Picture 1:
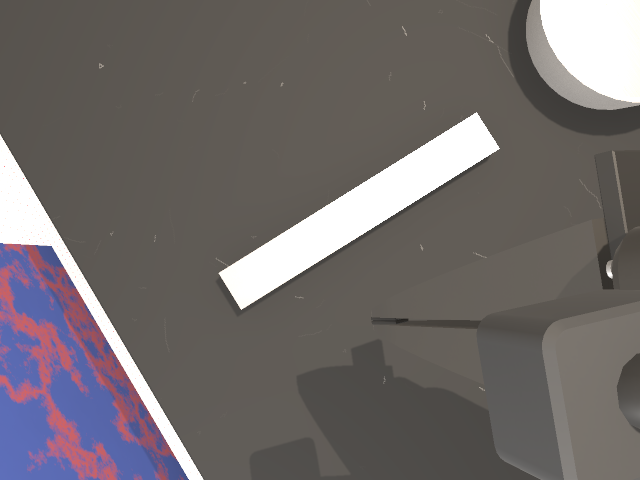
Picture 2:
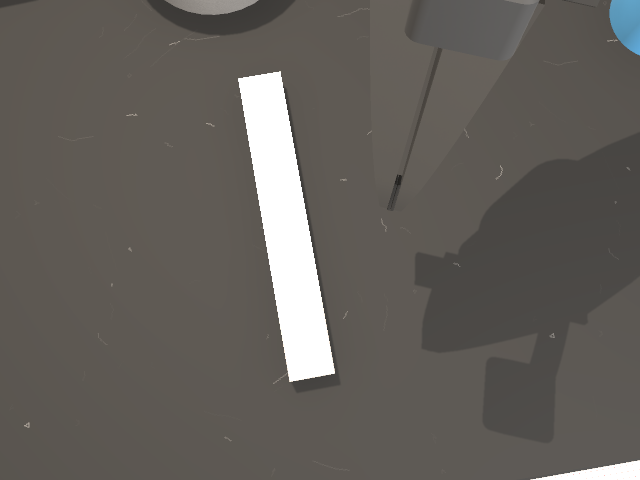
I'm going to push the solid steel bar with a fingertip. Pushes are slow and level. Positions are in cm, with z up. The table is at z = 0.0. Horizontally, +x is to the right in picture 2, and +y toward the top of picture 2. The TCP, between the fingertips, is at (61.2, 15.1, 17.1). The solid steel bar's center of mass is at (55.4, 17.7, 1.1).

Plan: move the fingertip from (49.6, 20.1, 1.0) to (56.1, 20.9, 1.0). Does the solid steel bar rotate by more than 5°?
Yes.
